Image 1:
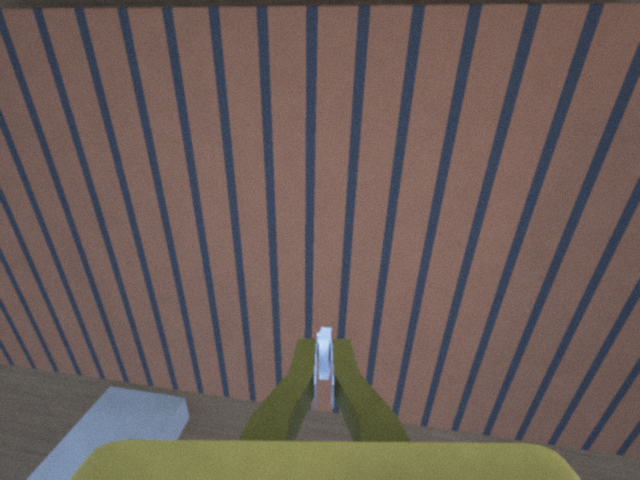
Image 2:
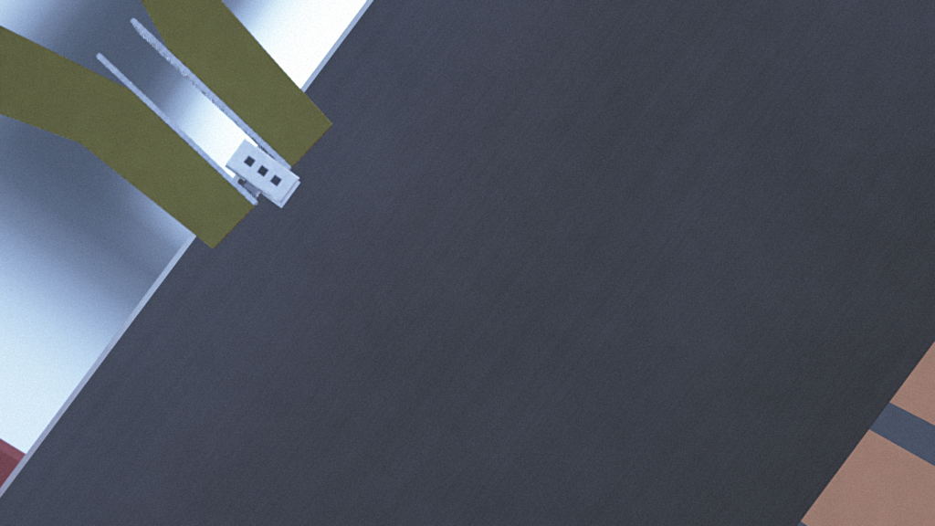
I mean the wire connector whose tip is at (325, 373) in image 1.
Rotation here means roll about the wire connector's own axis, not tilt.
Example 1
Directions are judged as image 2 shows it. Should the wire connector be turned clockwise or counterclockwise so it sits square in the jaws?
clockwise
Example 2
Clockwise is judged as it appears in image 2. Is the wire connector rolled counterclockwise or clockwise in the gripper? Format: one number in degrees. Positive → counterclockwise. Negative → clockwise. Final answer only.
7
